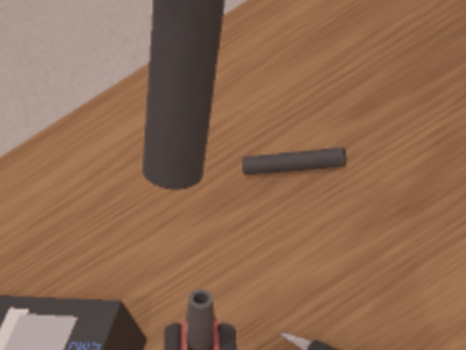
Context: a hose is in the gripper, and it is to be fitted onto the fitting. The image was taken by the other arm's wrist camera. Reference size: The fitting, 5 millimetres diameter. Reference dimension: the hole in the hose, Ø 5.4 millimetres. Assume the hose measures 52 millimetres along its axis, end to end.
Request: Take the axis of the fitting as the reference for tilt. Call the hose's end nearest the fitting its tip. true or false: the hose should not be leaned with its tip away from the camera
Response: false
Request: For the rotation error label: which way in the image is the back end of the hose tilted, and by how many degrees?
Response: Right, 6°
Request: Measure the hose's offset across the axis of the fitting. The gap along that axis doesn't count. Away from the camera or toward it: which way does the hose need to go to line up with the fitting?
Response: toward
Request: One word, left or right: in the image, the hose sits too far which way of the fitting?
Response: left
